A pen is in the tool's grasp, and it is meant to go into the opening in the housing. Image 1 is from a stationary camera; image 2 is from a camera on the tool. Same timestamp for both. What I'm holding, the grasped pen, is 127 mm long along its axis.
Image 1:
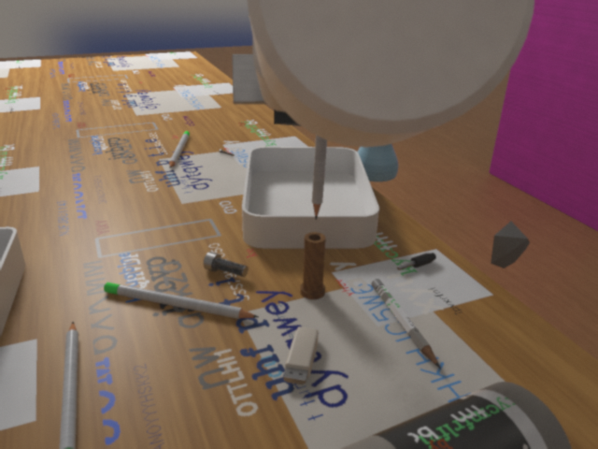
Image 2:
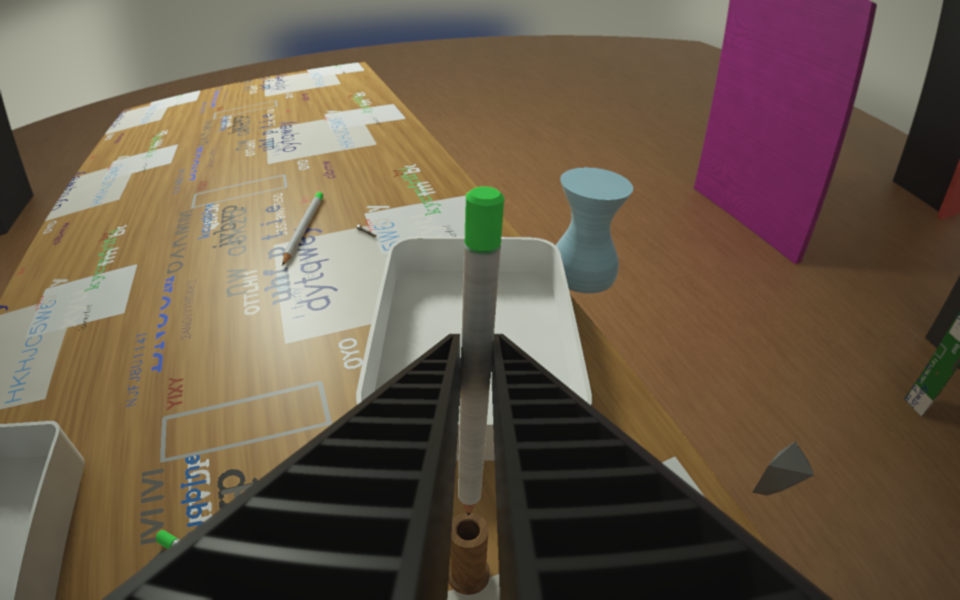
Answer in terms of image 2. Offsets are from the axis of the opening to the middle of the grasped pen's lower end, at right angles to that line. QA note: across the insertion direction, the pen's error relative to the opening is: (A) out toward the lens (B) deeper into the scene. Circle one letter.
A

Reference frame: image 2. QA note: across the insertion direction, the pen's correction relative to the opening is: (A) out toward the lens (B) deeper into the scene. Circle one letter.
B

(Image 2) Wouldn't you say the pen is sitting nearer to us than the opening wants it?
Yes
